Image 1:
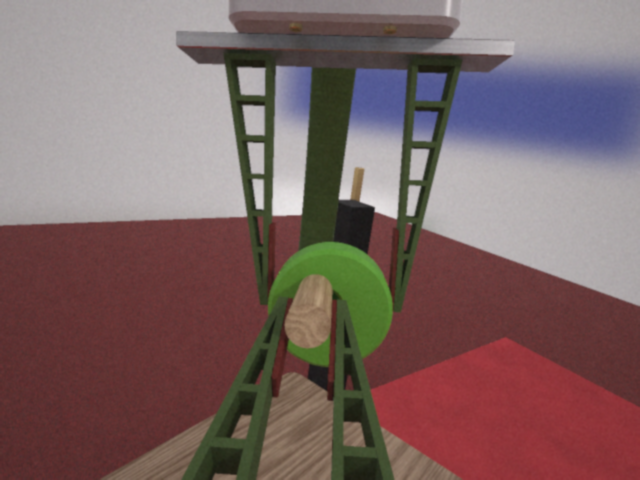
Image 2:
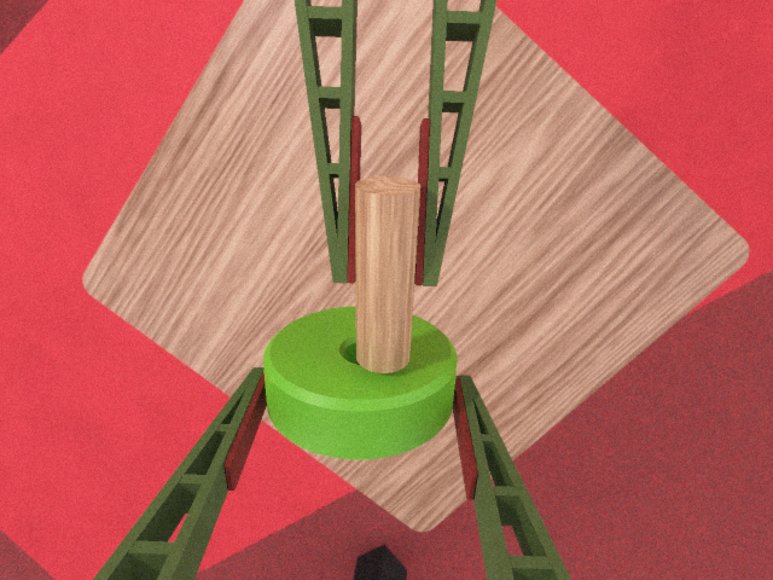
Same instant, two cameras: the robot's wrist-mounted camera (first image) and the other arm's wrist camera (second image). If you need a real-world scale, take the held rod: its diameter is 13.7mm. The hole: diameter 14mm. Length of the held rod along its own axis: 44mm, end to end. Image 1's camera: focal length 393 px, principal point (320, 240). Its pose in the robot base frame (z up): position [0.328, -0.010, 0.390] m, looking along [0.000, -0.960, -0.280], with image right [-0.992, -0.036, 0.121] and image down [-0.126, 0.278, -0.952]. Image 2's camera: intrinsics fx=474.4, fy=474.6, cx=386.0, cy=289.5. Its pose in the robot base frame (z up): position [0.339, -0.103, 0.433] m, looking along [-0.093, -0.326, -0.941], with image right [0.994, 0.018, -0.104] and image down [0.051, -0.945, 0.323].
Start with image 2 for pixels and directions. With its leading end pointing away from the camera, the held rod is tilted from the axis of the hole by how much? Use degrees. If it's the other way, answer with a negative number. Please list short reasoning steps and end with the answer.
If it were straight, the held rod would be seen about 58° from end-on
It's seen about 53° from end-on
Its rear end leans 58 - 53 = 5° towards the camera, so its leading end points away from the camera
=> 5
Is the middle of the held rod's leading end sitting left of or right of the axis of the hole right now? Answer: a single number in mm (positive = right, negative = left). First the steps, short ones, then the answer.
Leading end at (383, 356), hole at (369, 349)
Gap along the axis ≈ 2.6 mm
Pushed straight in, it lands at (382, 364)
Its miss has a component of 13.2 px right
Scale that way ≈ 3.79 px/mm
Offset = 13.2 / 3.79 = 3.5 mm
=> 3.5
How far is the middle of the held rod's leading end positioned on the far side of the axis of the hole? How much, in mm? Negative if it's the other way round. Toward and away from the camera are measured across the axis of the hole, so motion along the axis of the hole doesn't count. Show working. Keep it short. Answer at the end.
Image 2: leading end at (383, 356), hole at (369, 349)
Image 1: leading end at (315, 290), hole at (324, 306)
Let g be the gap along the axis, d the offset away from image 2's camera, and s the offset to the right in image 2
s ≈ 3.5 mm
In image 2 it looks -1.7 mm out along the axis: 0.86 g + 0.51 d - 0.01 s = -1.7
In image 1 it looks -5.9 mm out along the axis: 0.36 g + 0.93 d + 0.08 s = -5.9
Solving: g = 2.6 mm, d = -7.7 mm
=> -7.7
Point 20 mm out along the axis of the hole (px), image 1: (322, 326)
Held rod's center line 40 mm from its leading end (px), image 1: (308, 321)
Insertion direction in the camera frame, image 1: [0.05, -0.20, 0.98]
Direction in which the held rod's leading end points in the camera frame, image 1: [0.04, -0.11, 0.99]
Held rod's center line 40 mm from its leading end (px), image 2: (387, 204)
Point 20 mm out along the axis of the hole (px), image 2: (371, 280)
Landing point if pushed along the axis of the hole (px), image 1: (315, 288)
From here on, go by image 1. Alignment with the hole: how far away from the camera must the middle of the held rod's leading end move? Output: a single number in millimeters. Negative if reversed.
7.2
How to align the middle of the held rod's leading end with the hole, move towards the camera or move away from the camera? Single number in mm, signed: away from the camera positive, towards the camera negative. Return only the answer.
7.2
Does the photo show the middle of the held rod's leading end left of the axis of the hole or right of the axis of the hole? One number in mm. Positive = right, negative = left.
-4.4
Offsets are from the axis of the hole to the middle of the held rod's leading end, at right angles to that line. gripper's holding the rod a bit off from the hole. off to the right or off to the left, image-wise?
to the left
